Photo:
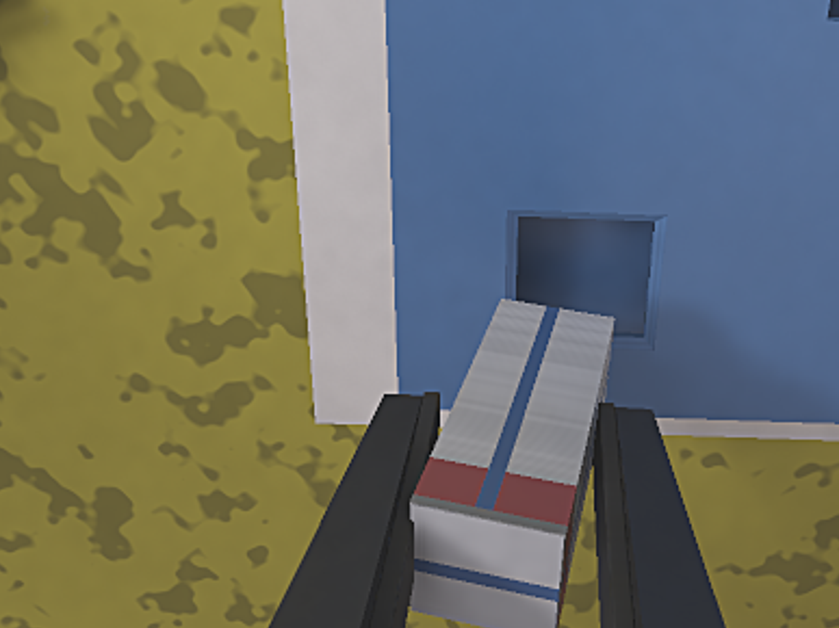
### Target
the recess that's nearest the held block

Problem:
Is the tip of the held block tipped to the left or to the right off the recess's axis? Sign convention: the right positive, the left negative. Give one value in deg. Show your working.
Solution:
Tip at (553, 354)
30 mm back along its center line: (493, 544)
If it were straight, that would be at (551, 539)
The difference has a component of 58.4 px to the left
At about 10.31 px/mm, that's 58.4 / 10.31 = 5.7 mm
Its tail end leans asin(5.7 / 30) = 11° that way, so its tip points to the right
Answer: 11
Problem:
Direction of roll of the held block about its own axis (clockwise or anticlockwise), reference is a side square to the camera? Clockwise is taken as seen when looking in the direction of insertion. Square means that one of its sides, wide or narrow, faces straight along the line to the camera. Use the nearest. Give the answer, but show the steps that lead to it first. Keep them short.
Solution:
Across its tip, its midline runs from (499, 344) to (609, 364)
Square to the camera, that would run from (500, 336) to (607, 372)
So it's rolled about 10° anticlockwise
Answer: Anticlockwise
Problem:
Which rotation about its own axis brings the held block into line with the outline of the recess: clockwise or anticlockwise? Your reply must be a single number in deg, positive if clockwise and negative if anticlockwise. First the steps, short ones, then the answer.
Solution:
Across its tip, its midline runs from (499, 344) to (609, 364)
Matched to the recess, that would run from (499, 346) to (609, 362)
So it's rolled about 2° clockwise
Answer: -2
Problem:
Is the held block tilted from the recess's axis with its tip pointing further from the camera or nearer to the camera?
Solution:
Nearer
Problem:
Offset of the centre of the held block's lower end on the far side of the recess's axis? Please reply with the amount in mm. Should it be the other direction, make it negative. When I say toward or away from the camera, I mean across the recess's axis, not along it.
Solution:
-1.9
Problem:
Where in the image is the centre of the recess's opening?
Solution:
(583, 282)
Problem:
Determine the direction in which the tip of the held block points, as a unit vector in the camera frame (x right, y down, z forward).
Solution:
[0.18, -0.40, 0.90]
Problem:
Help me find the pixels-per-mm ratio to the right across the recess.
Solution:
6.5
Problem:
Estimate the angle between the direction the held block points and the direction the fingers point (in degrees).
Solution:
11
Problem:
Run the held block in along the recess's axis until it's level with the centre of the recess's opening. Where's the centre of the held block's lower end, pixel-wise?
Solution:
(554, 272)
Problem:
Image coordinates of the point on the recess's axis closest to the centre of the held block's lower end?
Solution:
(587, 366)
